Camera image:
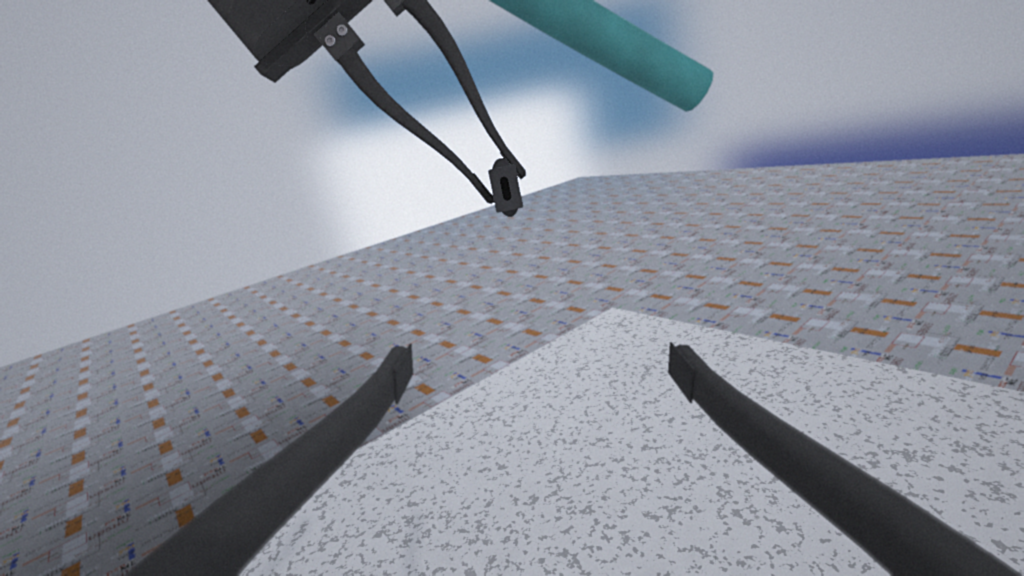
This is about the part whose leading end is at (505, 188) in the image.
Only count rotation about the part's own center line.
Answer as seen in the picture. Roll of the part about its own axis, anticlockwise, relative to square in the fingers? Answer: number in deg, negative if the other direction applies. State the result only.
-27.5
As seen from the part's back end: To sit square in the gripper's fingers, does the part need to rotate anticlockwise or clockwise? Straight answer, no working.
clockwise
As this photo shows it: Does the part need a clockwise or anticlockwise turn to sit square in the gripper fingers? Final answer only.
anticlockwise
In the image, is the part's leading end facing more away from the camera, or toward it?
toward
